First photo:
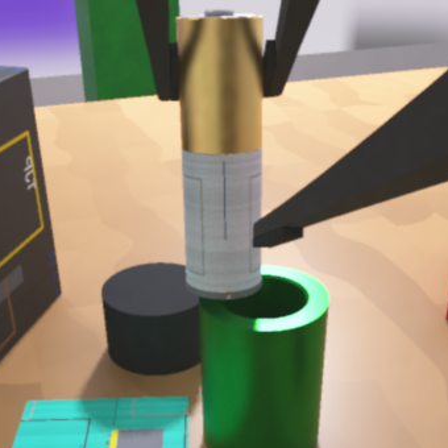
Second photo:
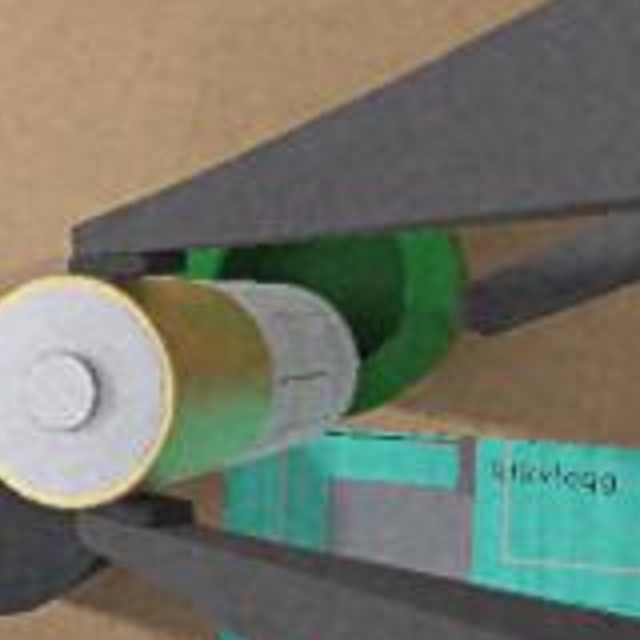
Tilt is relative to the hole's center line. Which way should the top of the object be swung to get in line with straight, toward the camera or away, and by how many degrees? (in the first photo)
Toward the camera, 7°
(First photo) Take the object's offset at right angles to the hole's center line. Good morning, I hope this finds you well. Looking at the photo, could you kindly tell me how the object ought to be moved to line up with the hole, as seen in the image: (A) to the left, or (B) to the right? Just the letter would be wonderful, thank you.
B
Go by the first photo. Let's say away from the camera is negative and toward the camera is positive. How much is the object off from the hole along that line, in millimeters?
-2.9 mm
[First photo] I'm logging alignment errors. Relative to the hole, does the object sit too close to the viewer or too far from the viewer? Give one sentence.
It sits too far from the viewer.
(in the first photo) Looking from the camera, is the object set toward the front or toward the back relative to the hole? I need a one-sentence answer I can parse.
It is set toward the back.
